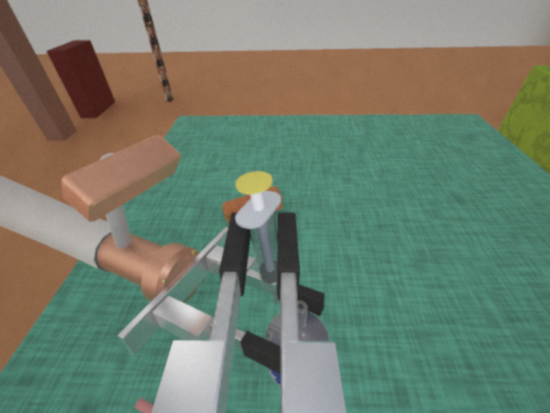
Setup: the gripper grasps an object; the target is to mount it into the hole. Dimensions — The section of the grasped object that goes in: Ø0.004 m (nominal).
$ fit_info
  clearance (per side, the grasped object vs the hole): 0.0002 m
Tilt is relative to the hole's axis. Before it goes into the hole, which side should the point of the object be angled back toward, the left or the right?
It should be angled back toward the left.
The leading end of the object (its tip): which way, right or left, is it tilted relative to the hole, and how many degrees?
Right, 7°
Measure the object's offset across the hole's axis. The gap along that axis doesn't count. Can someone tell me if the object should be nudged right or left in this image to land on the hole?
It should be nudged right.
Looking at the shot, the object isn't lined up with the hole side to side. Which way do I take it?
Right
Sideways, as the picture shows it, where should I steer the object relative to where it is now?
Further right
